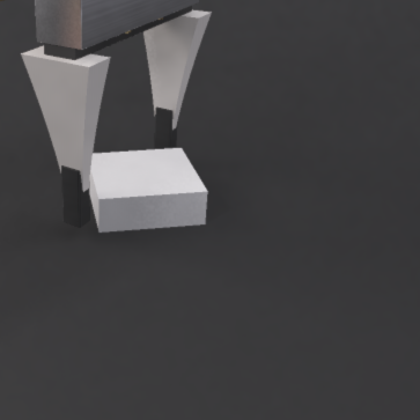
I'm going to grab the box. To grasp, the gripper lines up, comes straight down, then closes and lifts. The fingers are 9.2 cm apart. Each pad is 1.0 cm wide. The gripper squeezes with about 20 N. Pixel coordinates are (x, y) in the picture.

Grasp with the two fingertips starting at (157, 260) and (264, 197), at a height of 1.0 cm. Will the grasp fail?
Yes.
